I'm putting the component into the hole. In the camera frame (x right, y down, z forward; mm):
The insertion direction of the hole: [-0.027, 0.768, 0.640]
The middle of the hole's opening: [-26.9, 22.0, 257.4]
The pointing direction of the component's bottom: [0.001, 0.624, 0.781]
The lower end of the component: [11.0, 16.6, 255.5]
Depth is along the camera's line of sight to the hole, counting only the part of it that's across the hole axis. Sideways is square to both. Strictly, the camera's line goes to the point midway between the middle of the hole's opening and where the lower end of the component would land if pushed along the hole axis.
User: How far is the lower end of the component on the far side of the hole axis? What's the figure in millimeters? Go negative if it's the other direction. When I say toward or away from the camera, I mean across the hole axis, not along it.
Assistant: 1
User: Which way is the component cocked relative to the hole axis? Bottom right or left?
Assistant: right
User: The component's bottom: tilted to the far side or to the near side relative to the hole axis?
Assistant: far side
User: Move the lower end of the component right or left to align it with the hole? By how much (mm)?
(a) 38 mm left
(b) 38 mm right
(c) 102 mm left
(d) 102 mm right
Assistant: a
